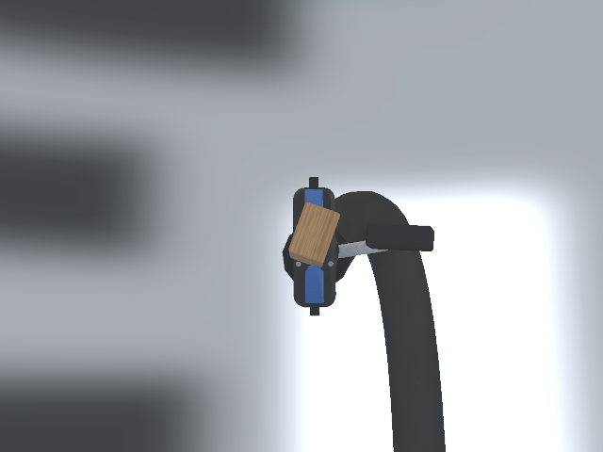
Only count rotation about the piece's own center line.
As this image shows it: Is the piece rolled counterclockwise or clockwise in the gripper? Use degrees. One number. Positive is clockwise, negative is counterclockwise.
20
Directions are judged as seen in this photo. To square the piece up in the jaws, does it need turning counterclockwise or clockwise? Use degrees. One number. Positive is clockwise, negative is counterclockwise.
-20
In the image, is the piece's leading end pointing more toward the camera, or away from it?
toward
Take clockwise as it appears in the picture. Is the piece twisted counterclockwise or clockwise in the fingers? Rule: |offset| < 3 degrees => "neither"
clockwise
